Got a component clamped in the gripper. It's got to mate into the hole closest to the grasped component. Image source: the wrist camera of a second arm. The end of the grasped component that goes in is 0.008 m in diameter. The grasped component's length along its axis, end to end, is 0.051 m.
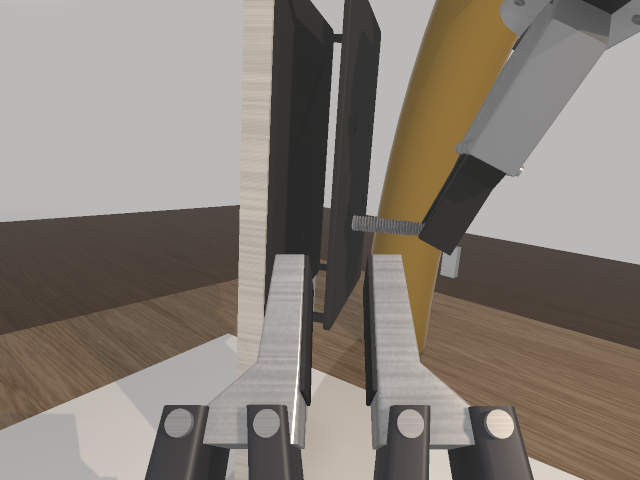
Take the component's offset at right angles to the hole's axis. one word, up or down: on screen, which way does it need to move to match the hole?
up

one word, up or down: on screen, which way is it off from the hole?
down

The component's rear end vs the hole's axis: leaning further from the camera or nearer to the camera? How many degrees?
Nearer, 3 deg

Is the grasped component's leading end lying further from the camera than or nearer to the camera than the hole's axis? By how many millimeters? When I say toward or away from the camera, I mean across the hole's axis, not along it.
Unclear from this view: probably between 18.0 mm nearer and 5.0 mm nearer. A closer look or another angle would help.

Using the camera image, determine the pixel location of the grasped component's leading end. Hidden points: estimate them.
(353, 222)

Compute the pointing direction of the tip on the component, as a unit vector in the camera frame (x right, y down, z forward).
[-0.96, -0.11, 0.25]

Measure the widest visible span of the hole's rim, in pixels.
17 px

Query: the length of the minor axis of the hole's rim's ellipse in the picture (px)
3 px

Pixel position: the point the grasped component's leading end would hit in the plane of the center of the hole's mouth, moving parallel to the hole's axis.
(344, 221)

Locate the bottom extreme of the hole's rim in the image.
(348, 219)

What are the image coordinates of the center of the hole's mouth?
(348, 210)

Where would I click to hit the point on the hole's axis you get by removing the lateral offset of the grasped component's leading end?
(357, 211)
